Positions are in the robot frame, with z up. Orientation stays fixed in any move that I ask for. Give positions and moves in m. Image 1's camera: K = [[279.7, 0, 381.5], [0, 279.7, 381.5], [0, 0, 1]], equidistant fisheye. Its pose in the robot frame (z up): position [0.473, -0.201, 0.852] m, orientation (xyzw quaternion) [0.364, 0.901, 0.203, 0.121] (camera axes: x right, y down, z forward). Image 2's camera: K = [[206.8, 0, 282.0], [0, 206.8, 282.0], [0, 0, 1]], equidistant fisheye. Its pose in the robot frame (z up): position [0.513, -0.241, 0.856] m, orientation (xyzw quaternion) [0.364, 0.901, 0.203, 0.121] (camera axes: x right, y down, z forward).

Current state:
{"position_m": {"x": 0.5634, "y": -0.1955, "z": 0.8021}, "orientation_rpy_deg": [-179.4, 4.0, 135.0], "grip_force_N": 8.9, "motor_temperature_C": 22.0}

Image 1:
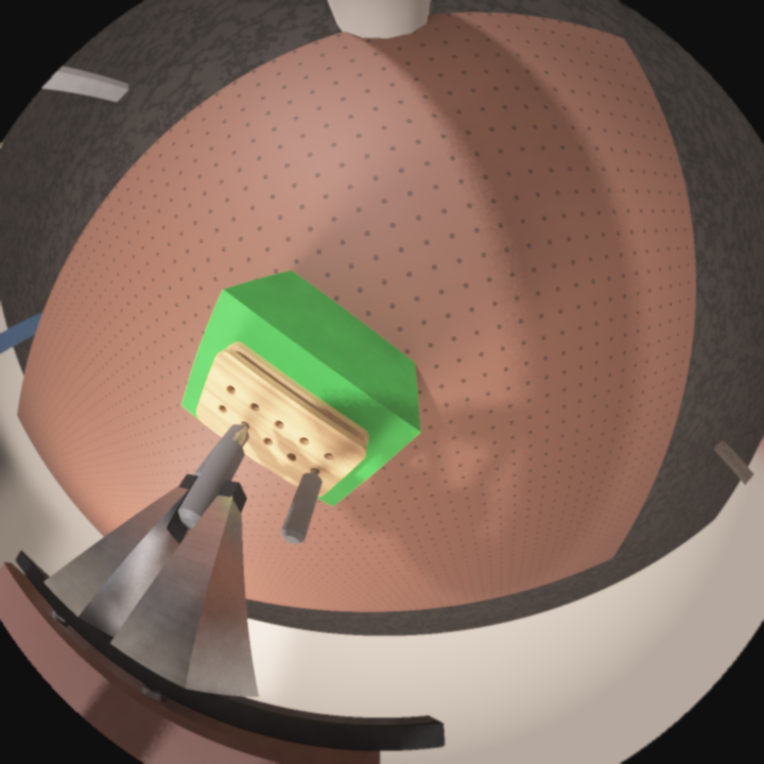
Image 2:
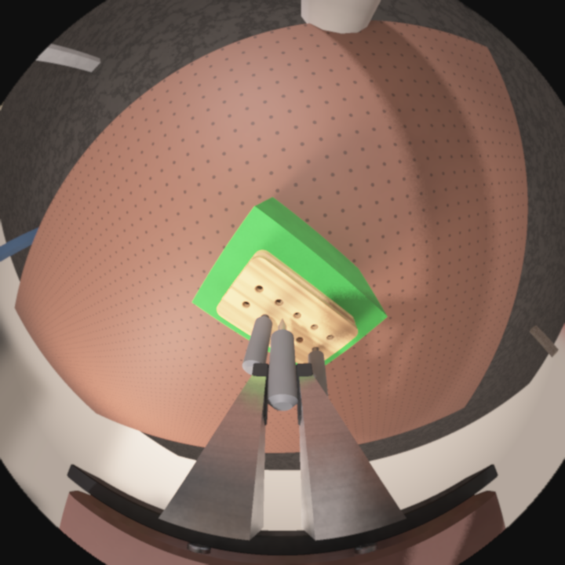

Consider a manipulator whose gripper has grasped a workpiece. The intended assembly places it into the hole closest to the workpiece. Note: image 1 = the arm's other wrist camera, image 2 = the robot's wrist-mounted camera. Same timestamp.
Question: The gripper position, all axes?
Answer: {"x": 0.5634, "y": -0.1955, "z": 0.8021}
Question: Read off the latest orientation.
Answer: [-179.4, 4.0, 135.0]
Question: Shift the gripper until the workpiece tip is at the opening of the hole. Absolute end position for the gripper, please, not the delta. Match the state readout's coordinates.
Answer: {"x": 0.5654, "y": -0.1978, "z": 0.7876}
